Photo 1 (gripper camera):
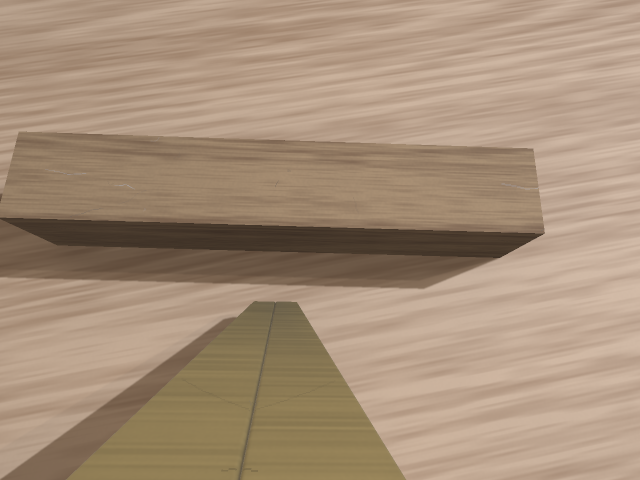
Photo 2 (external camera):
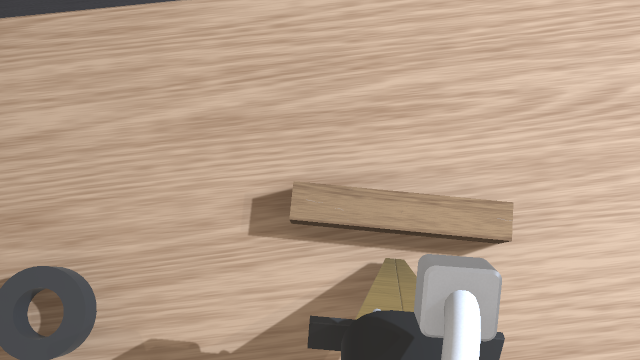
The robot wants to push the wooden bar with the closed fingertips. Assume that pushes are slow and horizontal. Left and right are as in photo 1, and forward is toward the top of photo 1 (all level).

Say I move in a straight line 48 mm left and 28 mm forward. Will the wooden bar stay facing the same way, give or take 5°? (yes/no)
no
